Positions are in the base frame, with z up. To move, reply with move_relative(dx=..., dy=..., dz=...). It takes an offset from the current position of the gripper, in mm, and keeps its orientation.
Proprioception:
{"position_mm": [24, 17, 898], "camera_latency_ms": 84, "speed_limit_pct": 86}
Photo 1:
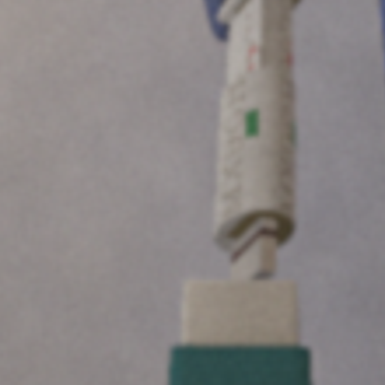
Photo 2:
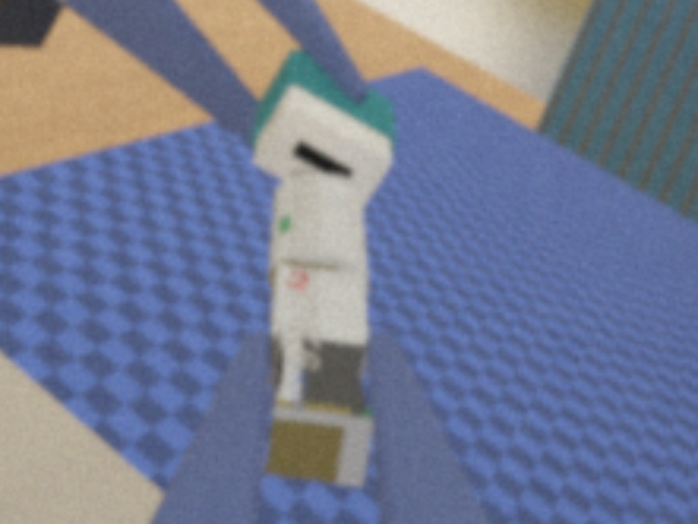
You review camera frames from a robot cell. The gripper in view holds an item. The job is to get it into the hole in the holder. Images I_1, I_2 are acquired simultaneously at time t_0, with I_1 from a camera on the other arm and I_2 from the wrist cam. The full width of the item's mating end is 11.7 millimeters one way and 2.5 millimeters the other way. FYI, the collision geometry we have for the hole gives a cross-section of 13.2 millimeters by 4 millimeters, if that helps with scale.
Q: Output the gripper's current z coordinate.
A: 898
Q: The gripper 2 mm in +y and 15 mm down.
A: move_relative(dx=0, dy=2, dz=-15)
